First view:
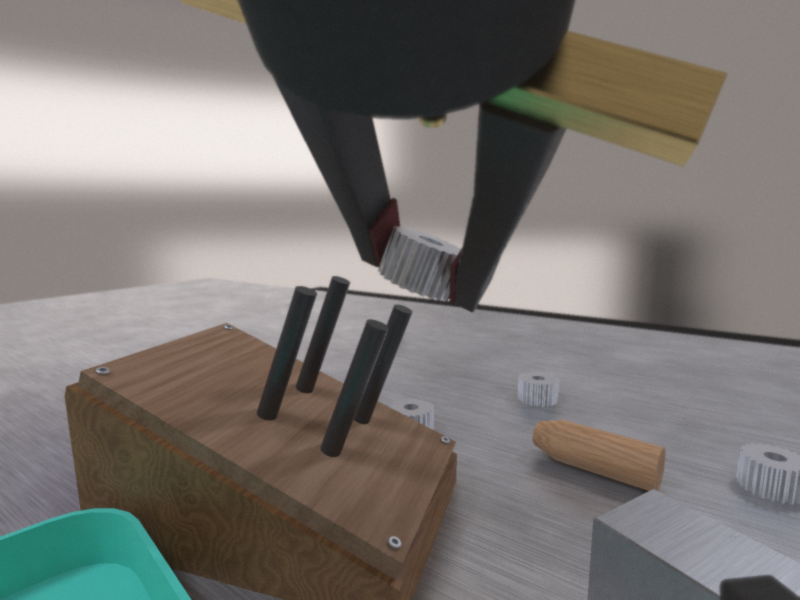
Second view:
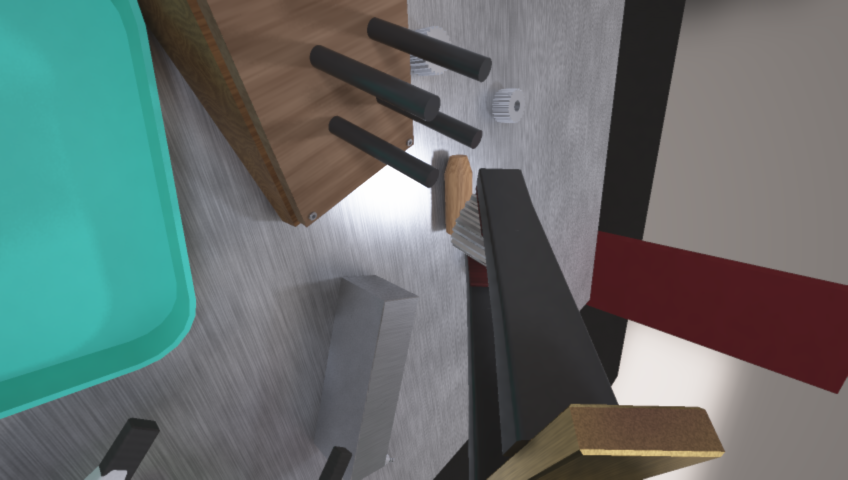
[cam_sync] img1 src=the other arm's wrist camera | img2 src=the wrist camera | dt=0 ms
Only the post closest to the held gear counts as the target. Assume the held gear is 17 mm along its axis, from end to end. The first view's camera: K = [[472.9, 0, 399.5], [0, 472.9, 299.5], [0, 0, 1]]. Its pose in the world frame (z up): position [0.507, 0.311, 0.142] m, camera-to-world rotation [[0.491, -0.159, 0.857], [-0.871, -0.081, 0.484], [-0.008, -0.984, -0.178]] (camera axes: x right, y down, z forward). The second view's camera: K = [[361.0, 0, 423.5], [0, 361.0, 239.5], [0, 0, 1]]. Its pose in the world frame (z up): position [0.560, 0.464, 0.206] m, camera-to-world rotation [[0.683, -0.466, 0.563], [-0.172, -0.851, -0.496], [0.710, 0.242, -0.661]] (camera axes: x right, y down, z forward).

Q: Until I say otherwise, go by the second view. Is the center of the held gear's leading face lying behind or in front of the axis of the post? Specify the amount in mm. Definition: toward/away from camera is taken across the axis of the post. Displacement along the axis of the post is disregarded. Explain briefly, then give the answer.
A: The second view: leading end at [471, 215], post at [432, 178]
The first view: leading end at [415, 283], post at [377, 324]
Let g be the gap along the axis, d the offset away from the second view's camera, and s the offset downward in the second view
s ≈ 5.6 mm
In the second view it looks 22.2 mm out along the axis: 0.89 g + 0.46 d - 0.01 s = 22.2
In the first view it looks 7.8 mm across the axis (right is positive): 0.92 d + 0.4 s = 7.8
Solving: g = 21.9 mm, d = 6.0 mm
Final answer: behind, 6.0 mm
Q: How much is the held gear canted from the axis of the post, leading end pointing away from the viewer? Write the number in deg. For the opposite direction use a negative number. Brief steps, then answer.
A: Leading end at [471, 215]
10 mm back along its center line: [491, 227]
If it were straight, that would be at [491, 227]
The difference has a component of 0.0 px toward the viewer
At about 0.65 px/mm, that's 0.0 / 0.65 = 0.0 mm
Its back end leans asin(0.0 / 10) = 0° that way
Final answer: 0
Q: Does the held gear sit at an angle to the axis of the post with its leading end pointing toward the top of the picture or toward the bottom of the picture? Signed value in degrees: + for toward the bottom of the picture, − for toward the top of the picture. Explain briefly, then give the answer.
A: Leading end at [471, 215]
10 mm back along its center line: [491, 227]
If it were straight, that would be at [491, 227]
The difference has a component of 0.0 px toward the bottom of the picture
At about 2.44 px/mm, that's 0.0 / 2.44 = 0.0 mm
Its back end leans asin(0.0 / 10) = 0° that way
Final answer: 0
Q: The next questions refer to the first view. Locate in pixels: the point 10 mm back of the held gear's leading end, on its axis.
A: [424, 259]
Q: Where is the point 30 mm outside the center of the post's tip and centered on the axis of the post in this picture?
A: [403, 255]
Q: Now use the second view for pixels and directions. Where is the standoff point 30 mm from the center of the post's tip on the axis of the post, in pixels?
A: [491, 211]
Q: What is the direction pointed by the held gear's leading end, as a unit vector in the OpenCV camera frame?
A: [-0.77, -0.50, 0.39]
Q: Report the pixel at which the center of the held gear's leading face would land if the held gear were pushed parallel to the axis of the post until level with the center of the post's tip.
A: [431, 192]
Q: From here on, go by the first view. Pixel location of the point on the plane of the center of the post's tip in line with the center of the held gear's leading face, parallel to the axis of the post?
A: [395, 333]
